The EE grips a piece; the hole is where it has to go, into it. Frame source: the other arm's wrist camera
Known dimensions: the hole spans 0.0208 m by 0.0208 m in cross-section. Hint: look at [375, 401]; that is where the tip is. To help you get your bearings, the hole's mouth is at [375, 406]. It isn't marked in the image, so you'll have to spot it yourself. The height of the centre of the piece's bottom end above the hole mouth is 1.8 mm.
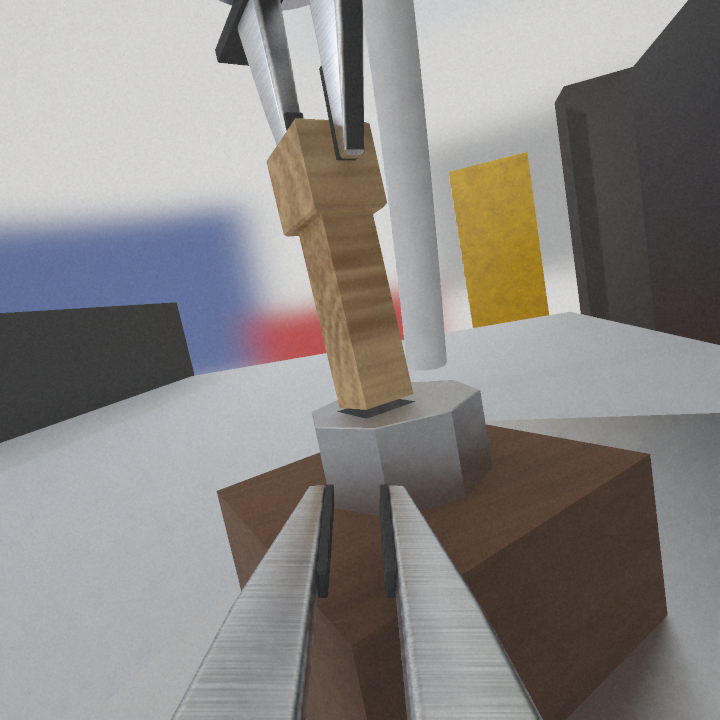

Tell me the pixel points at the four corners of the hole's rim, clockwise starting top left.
[336, 411], [382, 396], [416, 401], [366, 418]

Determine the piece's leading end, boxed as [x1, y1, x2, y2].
[339, 394, 413, 409]

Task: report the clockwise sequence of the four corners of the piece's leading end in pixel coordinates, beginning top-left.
[339, 408], [383, 394], [413, 394], [366, 409]

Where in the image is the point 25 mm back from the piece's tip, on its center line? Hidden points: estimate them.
[359, 332]

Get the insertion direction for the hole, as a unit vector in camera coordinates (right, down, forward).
[0.19, 0.97, 0.13]

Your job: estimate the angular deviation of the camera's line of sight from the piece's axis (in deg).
81

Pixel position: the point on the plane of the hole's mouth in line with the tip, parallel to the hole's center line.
[376, 406]

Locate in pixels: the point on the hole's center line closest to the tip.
[374, 401]

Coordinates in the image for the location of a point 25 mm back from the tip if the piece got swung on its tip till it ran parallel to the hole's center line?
[362, 332]

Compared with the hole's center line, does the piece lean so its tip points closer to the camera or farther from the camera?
closer

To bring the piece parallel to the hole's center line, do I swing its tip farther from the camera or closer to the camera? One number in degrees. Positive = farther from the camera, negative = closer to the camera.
4

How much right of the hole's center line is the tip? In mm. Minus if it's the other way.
0

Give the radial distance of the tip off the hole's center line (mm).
1

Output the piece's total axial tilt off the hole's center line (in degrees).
5
